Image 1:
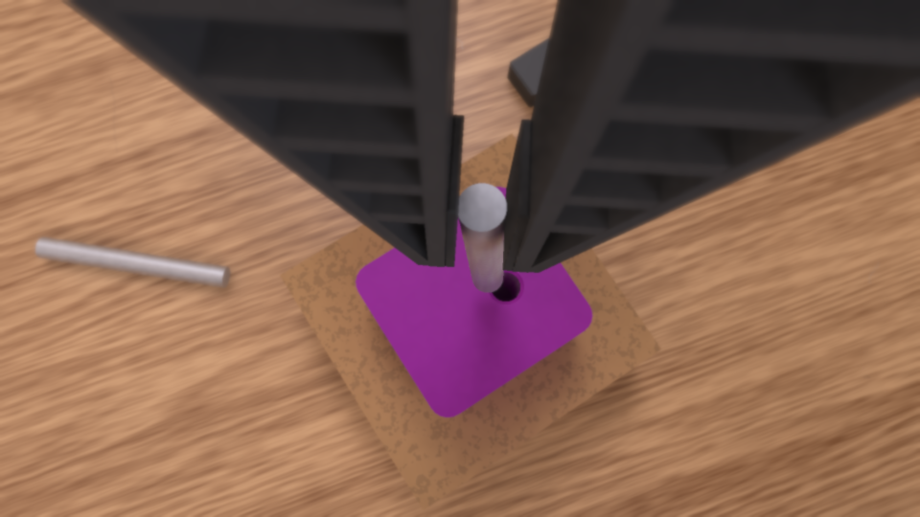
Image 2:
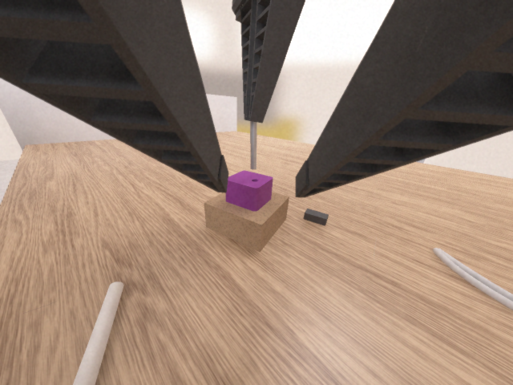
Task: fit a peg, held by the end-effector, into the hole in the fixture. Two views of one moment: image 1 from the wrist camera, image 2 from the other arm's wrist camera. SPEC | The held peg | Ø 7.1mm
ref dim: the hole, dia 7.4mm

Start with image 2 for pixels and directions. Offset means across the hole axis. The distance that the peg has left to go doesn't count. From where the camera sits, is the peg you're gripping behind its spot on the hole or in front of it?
Behind
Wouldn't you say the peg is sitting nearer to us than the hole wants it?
No
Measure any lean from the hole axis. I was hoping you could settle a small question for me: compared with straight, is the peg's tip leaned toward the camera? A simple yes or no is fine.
Yes
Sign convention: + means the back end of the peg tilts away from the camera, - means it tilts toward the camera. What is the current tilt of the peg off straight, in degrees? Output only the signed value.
+4
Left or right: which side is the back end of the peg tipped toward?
Left
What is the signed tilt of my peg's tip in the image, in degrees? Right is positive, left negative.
2°
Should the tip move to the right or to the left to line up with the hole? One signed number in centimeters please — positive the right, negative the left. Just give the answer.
0.21
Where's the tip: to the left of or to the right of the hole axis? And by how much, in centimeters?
Left, 0.21 cm
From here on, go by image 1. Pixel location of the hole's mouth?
[505, 286]
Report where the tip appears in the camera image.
[487, 277]
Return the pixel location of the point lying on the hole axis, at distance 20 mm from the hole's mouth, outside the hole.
[513, 272]
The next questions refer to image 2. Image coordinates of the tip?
[253, 168]
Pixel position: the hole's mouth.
[254, 180]
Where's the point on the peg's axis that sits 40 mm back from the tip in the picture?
[253, 132]
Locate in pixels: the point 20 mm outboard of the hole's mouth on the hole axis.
[255, 163]
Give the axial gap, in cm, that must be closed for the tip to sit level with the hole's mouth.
1.22 cm
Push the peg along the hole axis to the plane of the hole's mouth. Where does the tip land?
[253, 178]
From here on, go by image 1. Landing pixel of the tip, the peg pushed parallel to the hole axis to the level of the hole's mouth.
[484, 285]
